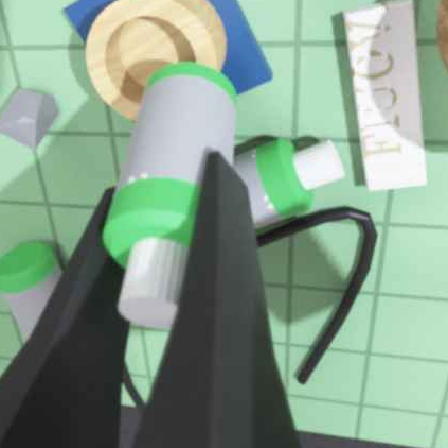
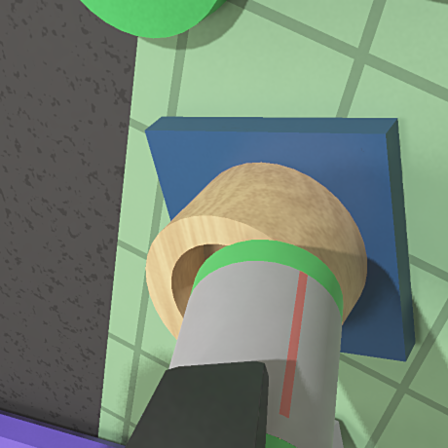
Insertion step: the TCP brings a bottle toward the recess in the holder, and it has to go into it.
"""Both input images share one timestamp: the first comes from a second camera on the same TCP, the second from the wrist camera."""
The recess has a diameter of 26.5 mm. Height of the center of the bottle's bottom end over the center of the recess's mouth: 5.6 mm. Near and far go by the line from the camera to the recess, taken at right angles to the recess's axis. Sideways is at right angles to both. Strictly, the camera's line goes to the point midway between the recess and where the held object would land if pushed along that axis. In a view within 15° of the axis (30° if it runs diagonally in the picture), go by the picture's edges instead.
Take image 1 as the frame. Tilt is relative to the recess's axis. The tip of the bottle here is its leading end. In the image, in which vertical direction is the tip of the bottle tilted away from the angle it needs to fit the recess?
Up
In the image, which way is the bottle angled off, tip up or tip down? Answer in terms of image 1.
Tip up
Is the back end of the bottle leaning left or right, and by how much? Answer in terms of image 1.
Right, 4°
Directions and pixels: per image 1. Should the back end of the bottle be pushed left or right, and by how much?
Left, 4°
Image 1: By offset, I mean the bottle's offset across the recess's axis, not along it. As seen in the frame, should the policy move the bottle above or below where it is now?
Above
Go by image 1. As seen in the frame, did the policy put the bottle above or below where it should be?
Below
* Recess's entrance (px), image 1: [150, 63]
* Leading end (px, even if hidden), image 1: [191, 95]
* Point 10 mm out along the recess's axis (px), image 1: [139, 75]
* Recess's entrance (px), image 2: [233, 306]
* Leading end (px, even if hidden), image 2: [269, 293]
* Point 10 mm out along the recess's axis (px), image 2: [207, 338]
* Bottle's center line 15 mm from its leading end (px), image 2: [257, 356]
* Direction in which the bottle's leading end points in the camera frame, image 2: [0.12, -0.71, 0.69]
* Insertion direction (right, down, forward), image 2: [0.43, -0.63, 0.65]
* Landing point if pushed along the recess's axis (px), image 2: [282, 275]
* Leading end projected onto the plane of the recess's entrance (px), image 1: [195, 88]
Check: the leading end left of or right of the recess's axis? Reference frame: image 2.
Right
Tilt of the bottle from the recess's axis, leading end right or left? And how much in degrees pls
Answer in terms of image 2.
Left, 17 deg
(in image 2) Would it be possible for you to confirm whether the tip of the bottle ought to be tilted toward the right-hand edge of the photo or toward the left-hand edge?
It ought to be tilted toward the right-hand edge.
